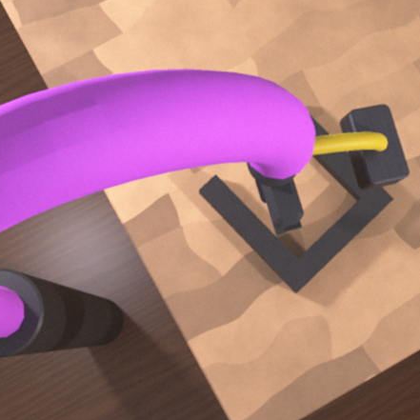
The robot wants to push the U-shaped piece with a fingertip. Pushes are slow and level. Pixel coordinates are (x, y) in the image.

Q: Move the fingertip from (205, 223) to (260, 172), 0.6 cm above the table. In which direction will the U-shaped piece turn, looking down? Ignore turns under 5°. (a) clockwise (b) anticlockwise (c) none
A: a
